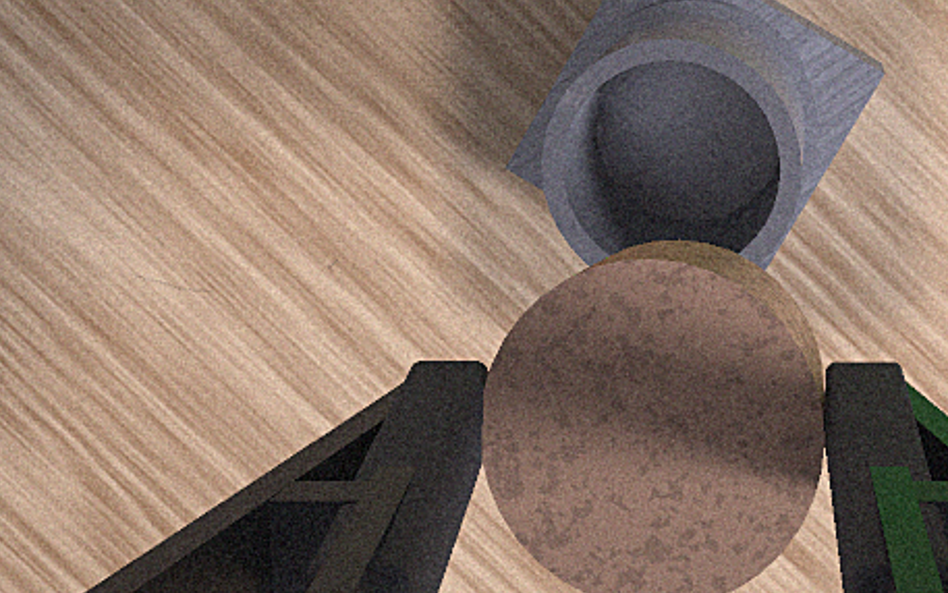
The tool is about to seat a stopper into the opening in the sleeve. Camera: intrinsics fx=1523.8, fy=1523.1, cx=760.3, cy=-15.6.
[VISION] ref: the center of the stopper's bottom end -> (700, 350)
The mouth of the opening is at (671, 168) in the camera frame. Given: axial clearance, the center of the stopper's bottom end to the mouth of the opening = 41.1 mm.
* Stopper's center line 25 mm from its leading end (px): (657, 421)
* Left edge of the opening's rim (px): (562, 167)
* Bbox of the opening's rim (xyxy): [563, 61, 779, 274]
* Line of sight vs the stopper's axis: 15°
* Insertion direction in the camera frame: [0.04, -0.09, 1.00]
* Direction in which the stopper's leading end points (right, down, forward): [0.10, 0.00, 0.99]
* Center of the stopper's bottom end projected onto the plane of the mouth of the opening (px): (725, 243)
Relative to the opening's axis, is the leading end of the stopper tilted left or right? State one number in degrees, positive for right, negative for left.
+4
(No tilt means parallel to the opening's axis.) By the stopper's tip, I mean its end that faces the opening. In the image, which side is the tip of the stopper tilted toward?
Right
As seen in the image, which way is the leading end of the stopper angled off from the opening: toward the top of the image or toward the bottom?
bottom
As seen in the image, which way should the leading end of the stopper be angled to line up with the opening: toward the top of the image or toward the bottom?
top
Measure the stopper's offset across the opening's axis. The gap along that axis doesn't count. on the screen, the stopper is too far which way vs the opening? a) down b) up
a
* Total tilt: 6°
